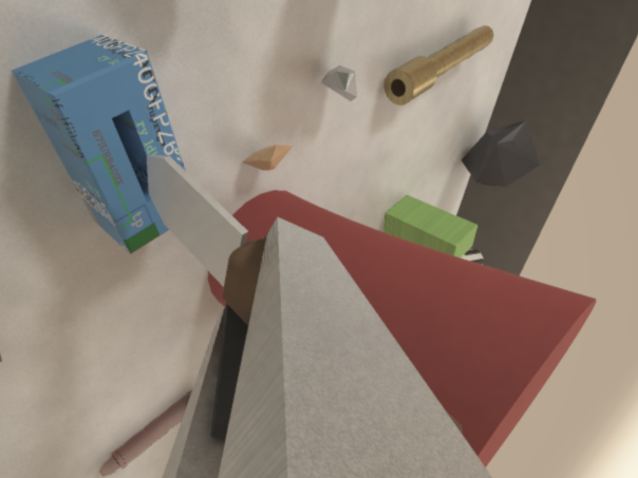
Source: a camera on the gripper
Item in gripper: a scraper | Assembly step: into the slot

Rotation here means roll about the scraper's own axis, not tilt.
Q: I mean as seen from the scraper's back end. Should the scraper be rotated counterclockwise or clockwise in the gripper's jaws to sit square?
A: clockwise
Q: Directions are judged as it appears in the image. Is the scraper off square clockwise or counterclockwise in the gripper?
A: counterclockwise
